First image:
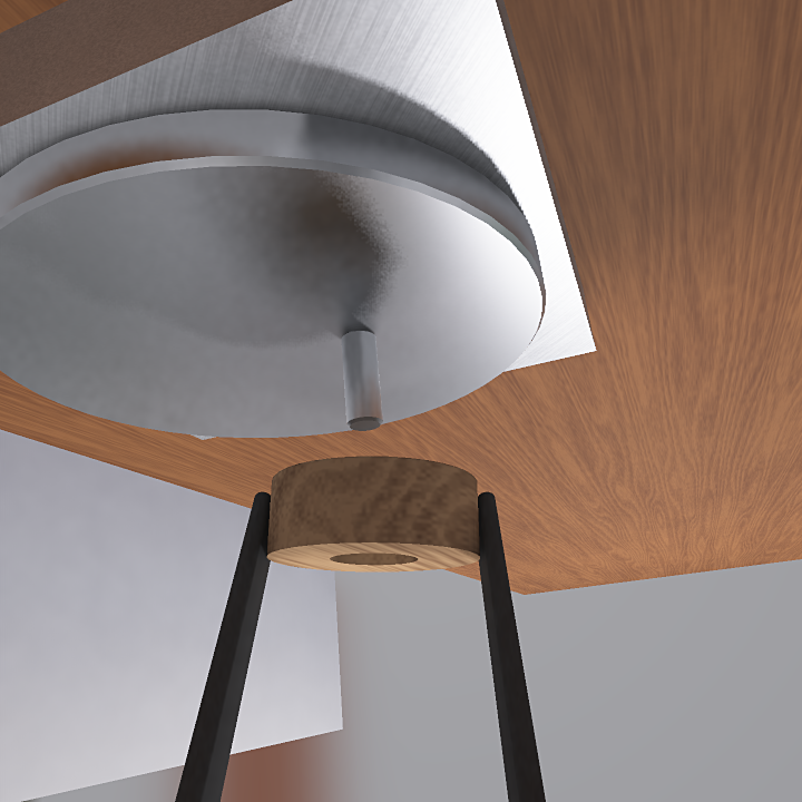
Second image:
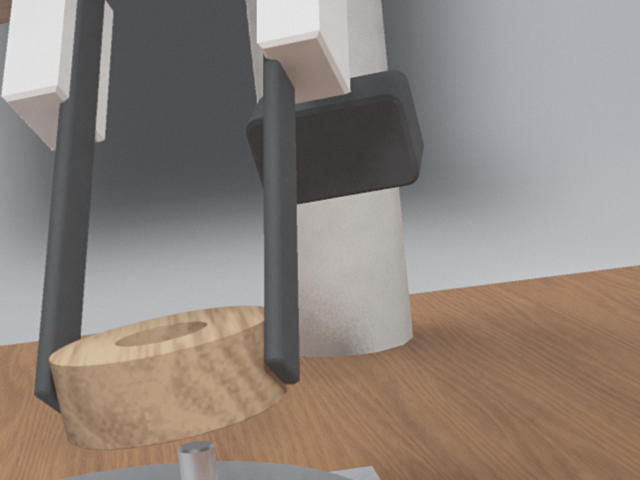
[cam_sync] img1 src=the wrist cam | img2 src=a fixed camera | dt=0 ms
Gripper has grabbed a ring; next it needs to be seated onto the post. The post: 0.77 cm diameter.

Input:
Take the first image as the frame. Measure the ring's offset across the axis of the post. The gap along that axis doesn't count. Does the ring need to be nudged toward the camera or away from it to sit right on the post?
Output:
Toward it
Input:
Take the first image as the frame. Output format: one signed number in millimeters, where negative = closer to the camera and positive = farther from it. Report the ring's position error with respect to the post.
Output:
10.5
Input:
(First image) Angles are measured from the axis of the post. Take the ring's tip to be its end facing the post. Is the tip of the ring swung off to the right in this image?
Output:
Yes.
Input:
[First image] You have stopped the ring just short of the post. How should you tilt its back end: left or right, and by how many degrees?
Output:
Right, 5°
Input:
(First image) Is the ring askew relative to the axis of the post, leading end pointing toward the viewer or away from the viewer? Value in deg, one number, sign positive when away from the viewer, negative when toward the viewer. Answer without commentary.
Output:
-1
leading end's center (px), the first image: [375, 483]
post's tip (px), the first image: [365, 425]
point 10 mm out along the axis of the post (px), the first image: [368, 471]
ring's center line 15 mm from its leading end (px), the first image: [374, 552]
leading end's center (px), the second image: [178, 412]
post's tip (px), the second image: [195, 445]
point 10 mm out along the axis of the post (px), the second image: [190, 399]
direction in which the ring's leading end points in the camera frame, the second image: [0.19, 0.97, 0.12]
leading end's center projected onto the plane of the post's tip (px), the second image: [183, 460]
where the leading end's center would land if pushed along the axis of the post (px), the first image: [371, 441]
